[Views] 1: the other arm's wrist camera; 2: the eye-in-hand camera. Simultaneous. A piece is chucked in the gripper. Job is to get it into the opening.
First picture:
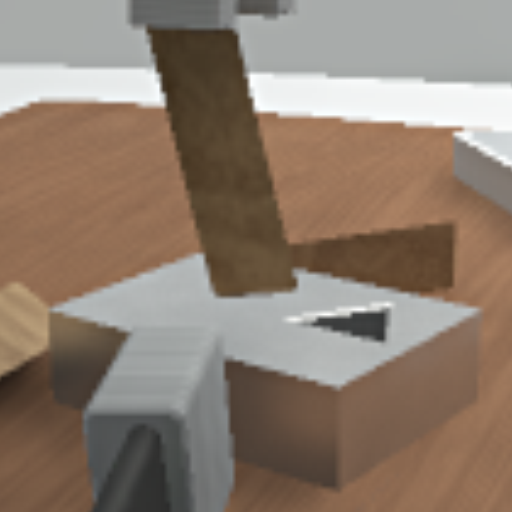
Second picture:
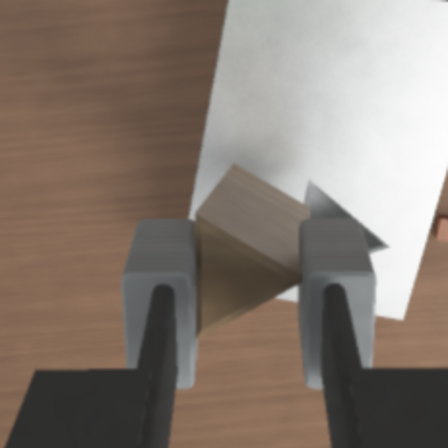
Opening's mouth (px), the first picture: (354, 321)
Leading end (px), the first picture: (268, 287)
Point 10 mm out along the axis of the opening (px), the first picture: (354, 276)
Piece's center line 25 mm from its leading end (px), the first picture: (239, 169)
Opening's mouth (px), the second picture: (328, 236)
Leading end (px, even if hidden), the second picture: (259, 206)
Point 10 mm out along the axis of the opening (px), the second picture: (332, 254)
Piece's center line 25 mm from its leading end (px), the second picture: (251, 226)
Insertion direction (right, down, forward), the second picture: [0.01, -0.37, 0.93]
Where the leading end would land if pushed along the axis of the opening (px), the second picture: (258, 188)
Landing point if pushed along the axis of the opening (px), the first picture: (268, 336)
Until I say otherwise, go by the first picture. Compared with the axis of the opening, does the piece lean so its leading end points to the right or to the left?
Right
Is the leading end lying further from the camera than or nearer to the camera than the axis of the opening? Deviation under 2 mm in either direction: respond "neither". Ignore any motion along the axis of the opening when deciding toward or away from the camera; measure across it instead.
Nearer
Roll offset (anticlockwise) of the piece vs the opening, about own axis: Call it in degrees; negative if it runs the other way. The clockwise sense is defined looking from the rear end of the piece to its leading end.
11
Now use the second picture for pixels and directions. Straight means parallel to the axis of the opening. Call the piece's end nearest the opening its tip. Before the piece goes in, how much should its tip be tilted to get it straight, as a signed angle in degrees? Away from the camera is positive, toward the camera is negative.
-14°
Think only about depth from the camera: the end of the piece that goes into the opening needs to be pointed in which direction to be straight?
Toward the camera
